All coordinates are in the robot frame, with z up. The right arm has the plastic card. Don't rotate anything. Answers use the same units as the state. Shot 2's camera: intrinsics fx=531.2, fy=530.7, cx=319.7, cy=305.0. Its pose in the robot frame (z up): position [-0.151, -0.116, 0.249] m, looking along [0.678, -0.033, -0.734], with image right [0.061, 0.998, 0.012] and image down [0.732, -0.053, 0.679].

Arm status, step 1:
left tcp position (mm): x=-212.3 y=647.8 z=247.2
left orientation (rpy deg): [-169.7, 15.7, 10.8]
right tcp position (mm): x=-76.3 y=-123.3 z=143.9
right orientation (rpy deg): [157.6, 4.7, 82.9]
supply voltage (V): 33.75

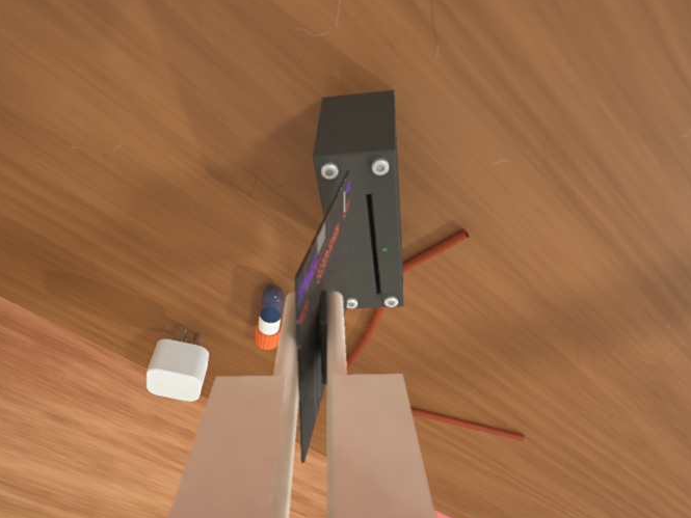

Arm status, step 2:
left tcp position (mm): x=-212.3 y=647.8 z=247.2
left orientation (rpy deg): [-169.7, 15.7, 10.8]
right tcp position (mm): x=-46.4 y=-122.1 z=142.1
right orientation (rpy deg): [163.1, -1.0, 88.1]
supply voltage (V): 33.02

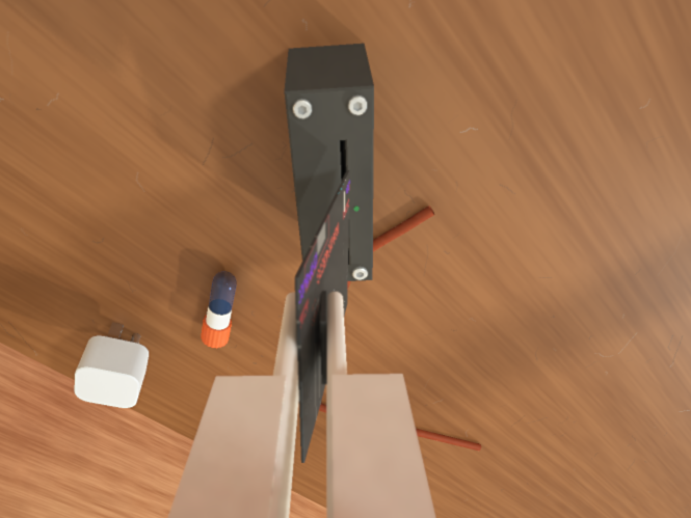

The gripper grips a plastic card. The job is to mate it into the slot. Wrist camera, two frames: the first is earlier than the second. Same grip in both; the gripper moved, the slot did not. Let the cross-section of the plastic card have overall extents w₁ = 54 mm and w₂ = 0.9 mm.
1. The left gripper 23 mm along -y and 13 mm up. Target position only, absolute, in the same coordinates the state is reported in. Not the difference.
x=-212.3 y=624.8 z=260.2
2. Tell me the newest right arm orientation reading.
[163.1, -1.0, 88.1]
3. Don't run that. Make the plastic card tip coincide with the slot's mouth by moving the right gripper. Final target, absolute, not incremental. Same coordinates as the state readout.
x=-53.4 y=-122.3 z=130.6
